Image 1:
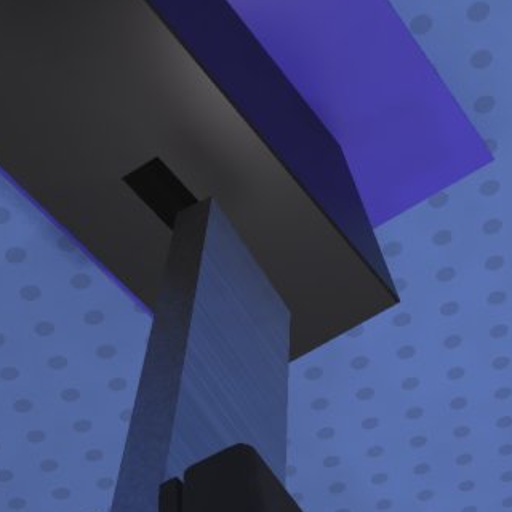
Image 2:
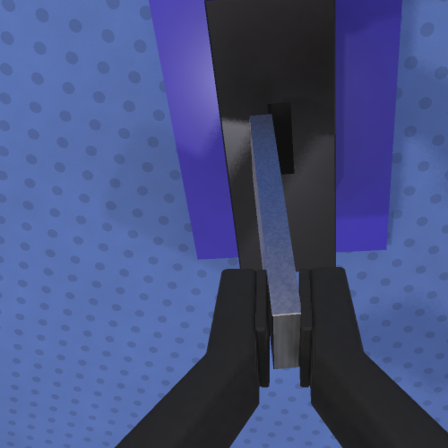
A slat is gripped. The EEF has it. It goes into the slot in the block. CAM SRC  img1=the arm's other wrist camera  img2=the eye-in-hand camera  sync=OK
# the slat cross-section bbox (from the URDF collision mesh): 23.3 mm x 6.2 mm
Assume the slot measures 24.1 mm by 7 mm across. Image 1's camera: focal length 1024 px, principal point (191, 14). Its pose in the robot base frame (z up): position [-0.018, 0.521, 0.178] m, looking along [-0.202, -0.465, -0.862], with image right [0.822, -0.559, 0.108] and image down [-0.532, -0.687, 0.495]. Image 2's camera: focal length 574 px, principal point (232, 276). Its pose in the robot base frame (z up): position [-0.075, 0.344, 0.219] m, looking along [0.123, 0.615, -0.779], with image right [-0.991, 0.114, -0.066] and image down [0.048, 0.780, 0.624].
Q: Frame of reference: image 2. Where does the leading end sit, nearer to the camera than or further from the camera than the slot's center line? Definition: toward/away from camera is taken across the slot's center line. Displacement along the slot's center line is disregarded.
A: nearer
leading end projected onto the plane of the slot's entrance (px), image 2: (262, 130)
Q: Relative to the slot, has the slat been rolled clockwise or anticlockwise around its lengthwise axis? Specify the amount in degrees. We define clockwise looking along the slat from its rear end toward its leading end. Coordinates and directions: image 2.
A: clockwise, 3°
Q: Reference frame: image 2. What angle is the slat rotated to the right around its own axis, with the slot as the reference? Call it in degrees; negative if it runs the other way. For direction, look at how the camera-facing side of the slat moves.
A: +3
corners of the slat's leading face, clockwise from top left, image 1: (177, 211), (212, 194), (290, 311), (255, 326)
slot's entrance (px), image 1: (182, 213)
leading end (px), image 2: (261, 147)
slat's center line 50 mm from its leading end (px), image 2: (279, 283)
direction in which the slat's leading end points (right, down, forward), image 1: [0.11, -0.36, 0.93]
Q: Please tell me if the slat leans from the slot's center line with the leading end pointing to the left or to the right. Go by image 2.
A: left
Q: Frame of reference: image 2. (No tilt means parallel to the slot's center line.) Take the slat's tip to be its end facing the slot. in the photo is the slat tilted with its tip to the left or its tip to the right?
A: left
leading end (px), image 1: (234, 262)
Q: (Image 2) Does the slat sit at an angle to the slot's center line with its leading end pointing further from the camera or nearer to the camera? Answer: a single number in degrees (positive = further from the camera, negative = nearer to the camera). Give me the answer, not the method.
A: -14
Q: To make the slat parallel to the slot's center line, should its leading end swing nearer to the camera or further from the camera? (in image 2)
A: further
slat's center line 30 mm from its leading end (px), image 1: (218, 401)
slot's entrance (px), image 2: (281, 140)
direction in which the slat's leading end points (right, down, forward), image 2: [-0.05, -0.79, 0.61]
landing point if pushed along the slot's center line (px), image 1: (223, 210)
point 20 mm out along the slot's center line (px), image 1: (196, 304)
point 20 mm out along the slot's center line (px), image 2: (281, 170)
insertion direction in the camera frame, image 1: [-0.11, -0.49, 0.86]
